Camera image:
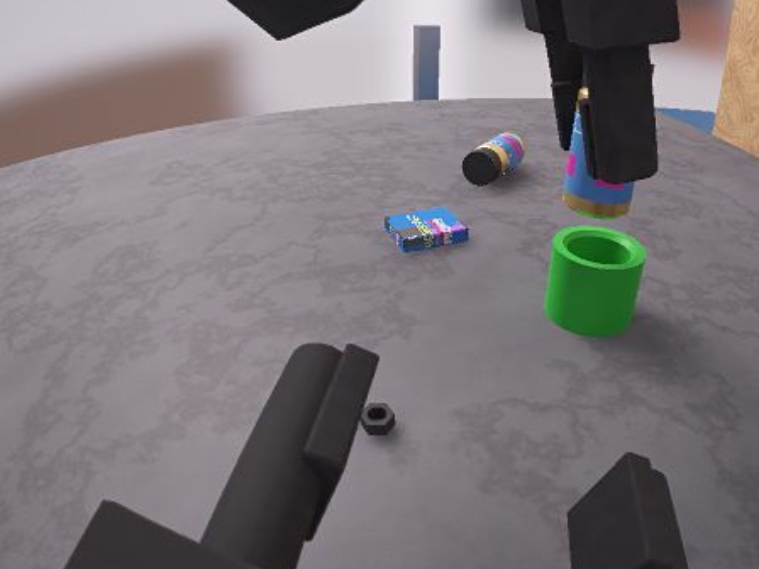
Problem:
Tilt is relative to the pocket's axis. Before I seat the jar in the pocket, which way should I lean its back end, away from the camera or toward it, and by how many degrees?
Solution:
Toward the camera, by 3 degrees.
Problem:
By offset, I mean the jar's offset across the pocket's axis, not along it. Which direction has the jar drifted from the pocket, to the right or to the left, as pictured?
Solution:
It has drifted to the left.
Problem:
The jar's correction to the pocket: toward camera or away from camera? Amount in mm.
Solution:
Away from camera, 8.1 mm.
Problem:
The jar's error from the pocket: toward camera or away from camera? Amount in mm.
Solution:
Toward camera, 8.1 mm.
